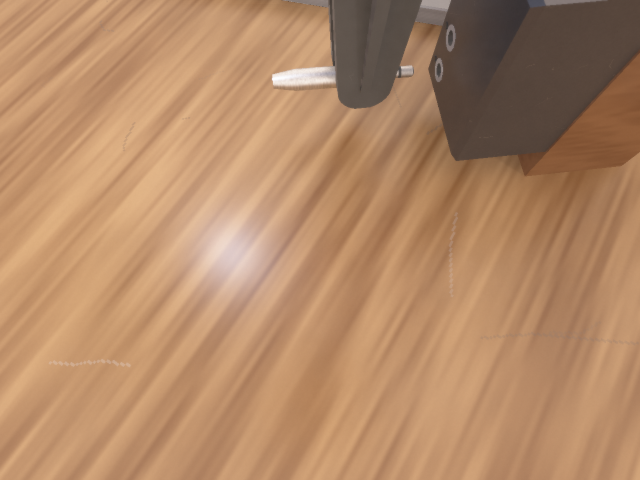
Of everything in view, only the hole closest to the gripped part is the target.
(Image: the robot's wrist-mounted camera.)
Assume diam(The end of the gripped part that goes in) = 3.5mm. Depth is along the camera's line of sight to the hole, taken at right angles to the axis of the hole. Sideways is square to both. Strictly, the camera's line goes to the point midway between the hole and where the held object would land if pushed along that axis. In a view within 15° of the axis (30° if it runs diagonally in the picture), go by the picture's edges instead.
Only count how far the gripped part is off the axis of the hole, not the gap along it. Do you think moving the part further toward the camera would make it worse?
No
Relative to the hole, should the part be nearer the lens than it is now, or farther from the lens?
Nearer
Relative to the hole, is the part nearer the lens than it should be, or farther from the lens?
Farther
